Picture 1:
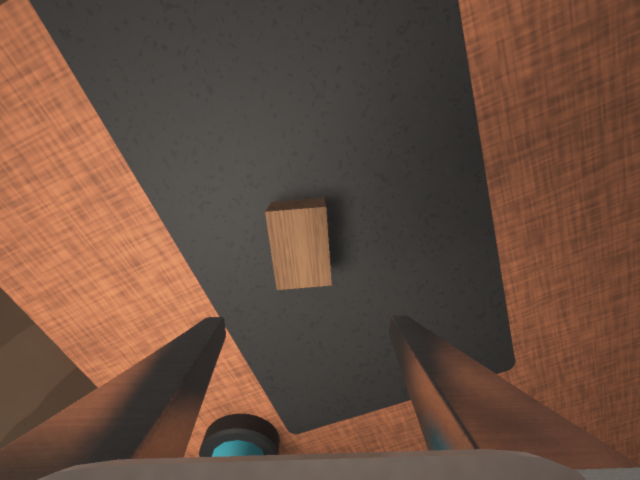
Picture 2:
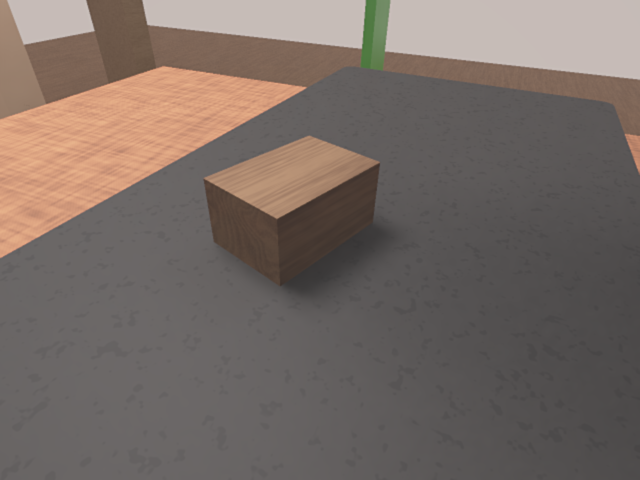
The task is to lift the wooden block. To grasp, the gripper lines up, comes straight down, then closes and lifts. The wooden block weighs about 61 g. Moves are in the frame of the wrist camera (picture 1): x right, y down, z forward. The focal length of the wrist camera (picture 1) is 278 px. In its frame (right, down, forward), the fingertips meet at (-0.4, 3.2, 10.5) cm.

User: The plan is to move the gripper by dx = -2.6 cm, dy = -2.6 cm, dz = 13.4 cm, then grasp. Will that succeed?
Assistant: No.

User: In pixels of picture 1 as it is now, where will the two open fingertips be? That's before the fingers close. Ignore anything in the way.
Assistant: (248, 247) and (321, 247)

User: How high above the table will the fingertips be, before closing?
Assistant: 1.2 cm

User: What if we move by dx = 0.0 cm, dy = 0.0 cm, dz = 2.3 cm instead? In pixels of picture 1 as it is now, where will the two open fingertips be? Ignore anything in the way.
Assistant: (242, 310) and (377, 309)

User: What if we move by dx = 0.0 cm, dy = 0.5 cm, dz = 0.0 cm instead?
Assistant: (225, 340) and (389, 338)
